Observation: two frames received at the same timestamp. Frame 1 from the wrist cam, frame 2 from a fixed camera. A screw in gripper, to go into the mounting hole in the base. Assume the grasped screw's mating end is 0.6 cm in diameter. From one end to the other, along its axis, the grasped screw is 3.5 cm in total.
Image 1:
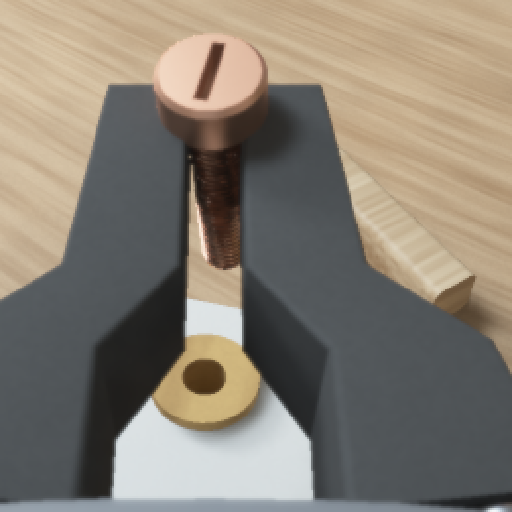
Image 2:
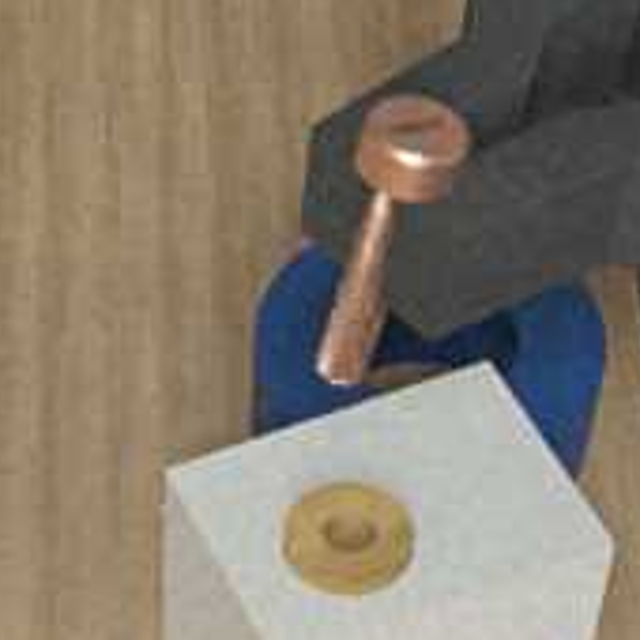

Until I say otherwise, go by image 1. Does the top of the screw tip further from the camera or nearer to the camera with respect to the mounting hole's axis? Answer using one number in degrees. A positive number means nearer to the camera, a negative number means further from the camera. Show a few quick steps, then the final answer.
Tip at (225, 251)
30 mm back along its center line: (212, 100)
If it were straight, that would be at (228, 63)
The difference has a component of 32.8 px nearer to the camera
At about 5.8 px/mm, that's 32.8 / 5.8 = 5.7 mm
Its top leans asin(5.7 / 30) = 11° that way, so its tip points further from the camera
=> +11
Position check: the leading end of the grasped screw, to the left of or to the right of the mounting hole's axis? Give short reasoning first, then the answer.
Tip at (225, 251), mounting hole at (204, 376)
Gap along the axis ≈ 27.7 mm
Pushed straight in, it lands at (223, 370)
Its miss has a component of 18.7 px to the right
Scale that way ≈ 6.69 px/mm
Offset = 18.7 / 6.69 = 2.8 mm
=> Right
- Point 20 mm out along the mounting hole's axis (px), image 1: (203, 295)
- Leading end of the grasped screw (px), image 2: (340, 368)
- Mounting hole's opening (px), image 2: (348, 532)
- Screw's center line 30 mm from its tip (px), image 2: (408, 161)
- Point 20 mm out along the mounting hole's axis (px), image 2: (359, 423)
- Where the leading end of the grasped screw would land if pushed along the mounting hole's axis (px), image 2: (327, 523)
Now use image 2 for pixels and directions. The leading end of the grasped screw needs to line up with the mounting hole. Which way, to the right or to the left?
Right
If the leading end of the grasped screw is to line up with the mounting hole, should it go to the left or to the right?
Right
